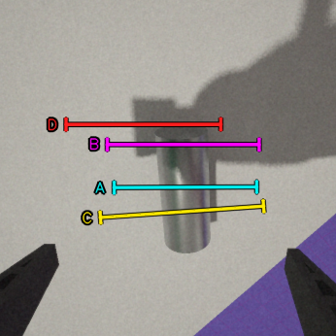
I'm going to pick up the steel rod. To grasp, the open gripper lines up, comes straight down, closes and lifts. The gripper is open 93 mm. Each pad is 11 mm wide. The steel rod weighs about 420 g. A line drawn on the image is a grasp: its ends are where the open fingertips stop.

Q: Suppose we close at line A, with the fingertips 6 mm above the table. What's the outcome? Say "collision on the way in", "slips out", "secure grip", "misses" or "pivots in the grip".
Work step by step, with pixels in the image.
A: Open fingertips: (114, 187) and (256, 186)
Way in: clear.
The fingers overlap it by 24 mm from their tips.
Width at the pads: 30 mm
Once gripped, the pads press on it head-on.
Weight: about 420 g
Center of mass: (184, 188), 4 mm horizontally from the middle of where it's gripped
The pads can hold that.
Answer: secure grip
